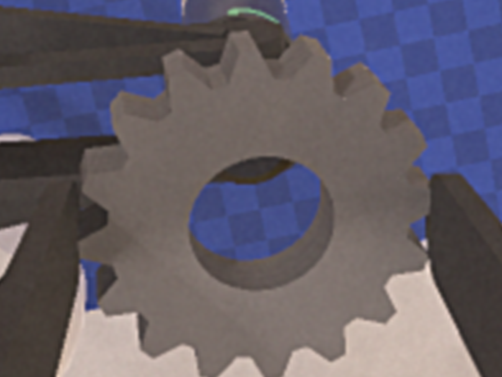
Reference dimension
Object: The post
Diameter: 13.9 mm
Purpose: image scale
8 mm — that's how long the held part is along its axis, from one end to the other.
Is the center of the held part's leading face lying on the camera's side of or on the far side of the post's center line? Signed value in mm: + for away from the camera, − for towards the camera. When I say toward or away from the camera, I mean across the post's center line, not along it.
5.1
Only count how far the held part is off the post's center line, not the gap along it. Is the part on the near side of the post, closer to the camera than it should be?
No
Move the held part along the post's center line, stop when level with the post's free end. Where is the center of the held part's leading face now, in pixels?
(249, 178)
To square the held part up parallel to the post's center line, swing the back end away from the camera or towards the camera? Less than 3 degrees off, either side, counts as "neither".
neither
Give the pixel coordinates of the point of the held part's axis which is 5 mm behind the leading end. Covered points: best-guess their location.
(258, 214)
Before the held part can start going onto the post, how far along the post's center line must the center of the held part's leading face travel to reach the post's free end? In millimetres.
5.7 mm
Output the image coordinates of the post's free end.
(248, 142)
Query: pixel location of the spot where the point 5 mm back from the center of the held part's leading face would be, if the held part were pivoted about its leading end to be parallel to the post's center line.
(253, 214)
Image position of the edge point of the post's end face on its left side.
(210, 146)
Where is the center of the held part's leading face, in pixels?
(251, 197)
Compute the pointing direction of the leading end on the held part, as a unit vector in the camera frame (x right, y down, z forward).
[-0.15, -0.33, 0.93]
